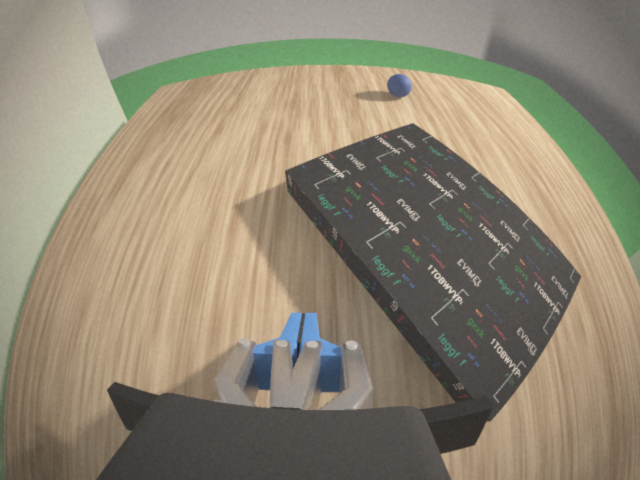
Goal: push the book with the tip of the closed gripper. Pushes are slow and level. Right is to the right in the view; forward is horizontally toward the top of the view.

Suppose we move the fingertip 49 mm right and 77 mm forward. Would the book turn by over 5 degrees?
Yes.
